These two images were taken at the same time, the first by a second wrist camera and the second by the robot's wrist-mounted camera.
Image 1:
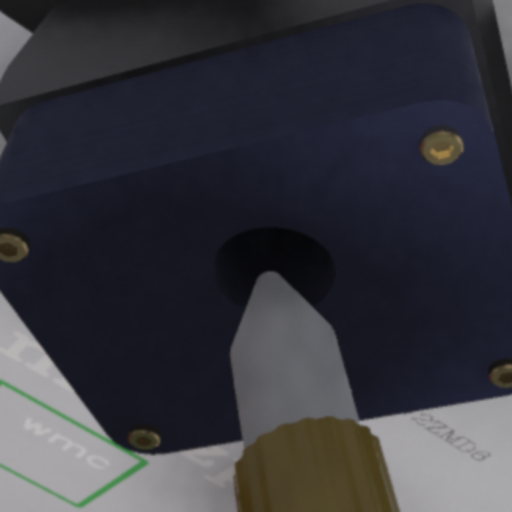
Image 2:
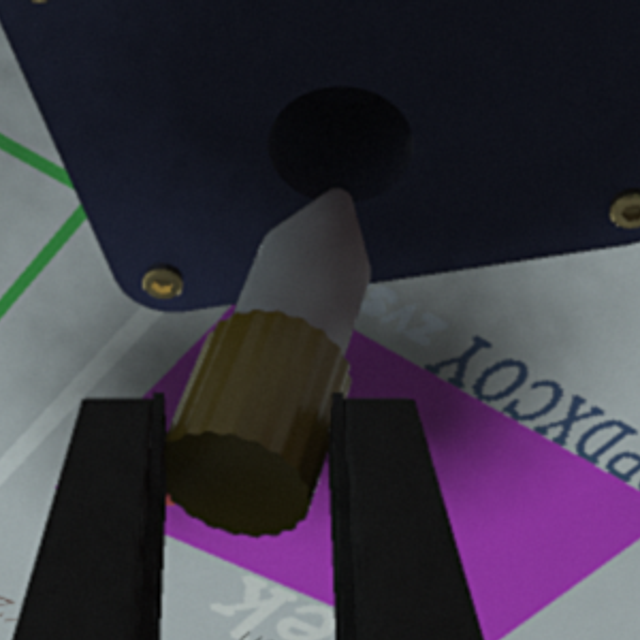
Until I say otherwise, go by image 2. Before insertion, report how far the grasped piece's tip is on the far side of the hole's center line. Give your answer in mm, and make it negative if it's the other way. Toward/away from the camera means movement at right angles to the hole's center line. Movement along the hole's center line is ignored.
3
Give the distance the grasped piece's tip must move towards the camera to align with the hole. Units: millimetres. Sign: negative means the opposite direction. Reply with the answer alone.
3
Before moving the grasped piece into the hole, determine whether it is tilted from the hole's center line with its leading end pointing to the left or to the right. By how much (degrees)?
12° right
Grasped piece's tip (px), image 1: (269, 280)
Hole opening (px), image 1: (273, 272)
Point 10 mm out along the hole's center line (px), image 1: (269, 339)
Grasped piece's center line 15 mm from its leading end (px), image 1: (291, 388)
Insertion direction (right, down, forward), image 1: [0.03, -0.60, 0.80]
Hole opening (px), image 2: (340, 147)
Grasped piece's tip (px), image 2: (338, 199)
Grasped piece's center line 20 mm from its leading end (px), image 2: (287, 337)
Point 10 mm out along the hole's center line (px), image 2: (337, 213)
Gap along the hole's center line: 4 mm
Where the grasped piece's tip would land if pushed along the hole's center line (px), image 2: (340, 172)
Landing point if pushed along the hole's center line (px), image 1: (271, 253)
